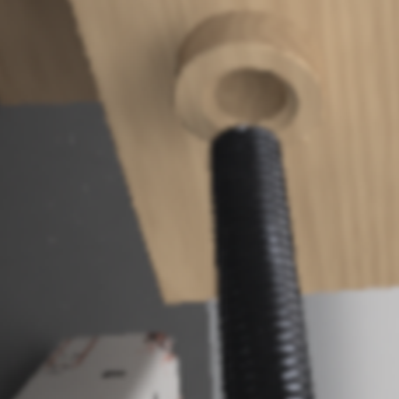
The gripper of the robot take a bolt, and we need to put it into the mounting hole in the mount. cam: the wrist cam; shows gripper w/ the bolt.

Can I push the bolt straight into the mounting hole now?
No. Tilt the bolt's rear end 5.6° left, pivoting on its tip. Shift the bolt 0.6 mm right and 2.2 mm toward the camera. Then push it straight in.

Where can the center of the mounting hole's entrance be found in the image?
(250, 103)

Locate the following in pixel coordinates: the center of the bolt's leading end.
(245, 148)

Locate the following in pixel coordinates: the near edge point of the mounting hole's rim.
(252, 75)

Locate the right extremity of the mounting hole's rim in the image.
(287, 106)

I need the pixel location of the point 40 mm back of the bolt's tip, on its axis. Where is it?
(264, 350)

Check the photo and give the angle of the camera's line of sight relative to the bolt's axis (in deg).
44.0°

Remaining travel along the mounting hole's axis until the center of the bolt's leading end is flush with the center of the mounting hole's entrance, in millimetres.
8.6 mm

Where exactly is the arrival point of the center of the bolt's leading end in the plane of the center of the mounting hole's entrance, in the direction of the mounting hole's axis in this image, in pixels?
(246, 112)
